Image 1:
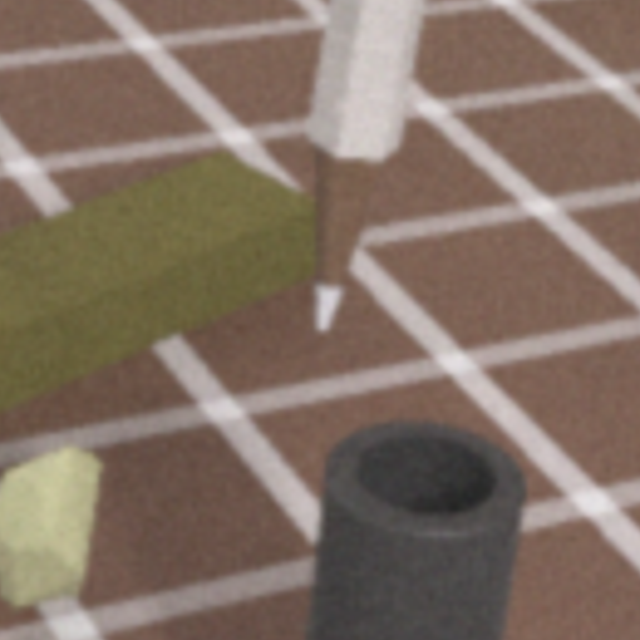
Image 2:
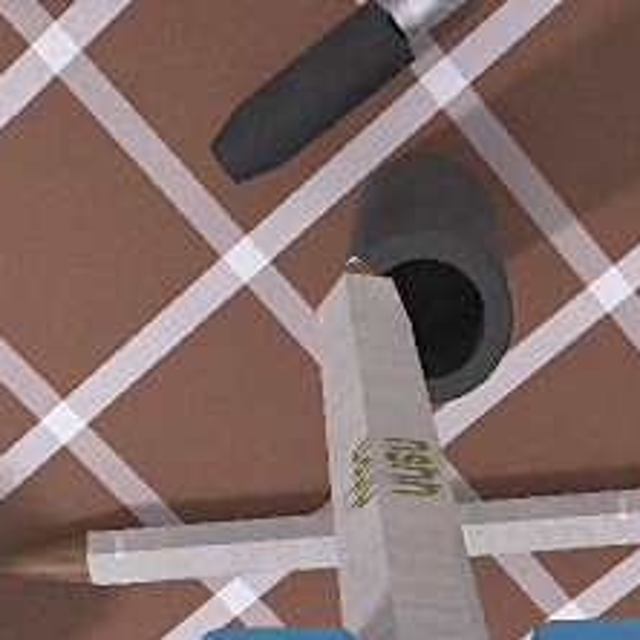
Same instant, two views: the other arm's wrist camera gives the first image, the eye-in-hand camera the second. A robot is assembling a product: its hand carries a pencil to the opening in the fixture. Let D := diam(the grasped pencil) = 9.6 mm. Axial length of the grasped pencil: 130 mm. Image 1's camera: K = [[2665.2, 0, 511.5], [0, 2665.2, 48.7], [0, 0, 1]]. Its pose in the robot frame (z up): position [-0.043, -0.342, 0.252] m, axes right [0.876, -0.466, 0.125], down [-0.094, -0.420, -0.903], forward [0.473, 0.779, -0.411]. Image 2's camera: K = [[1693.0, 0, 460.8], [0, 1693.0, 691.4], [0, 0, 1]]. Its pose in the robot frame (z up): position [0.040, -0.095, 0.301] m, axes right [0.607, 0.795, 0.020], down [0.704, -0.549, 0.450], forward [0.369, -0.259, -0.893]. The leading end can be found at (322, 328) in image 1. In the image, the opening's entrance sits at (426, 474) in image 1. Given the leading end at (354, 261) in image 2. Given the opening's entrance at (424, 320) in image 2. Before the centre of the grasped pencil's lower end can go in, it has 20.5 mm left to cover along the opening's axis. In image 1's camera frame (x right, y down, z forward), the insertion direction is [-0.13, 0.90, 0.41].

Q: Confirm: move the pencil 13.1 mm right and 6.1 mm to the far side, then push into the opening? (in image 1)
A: Not yet. Tilt the pencil's back end 3 degrees left and 4 degrees to the near side, pivoting on its leading end. Then make that move, and guide it straight in.
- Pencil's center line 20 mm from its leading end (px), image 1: (351, 155)
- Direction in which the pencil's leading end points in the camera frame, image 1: [-0.17, 0.92, 0.34]
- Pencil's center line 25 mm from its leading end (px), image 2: (364, 325)
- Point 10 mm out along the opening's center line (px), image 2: (424, 341)
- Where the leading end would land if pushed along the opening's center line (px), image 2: (360, 224)
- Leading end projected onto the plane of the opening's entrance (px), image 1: (303, 491)
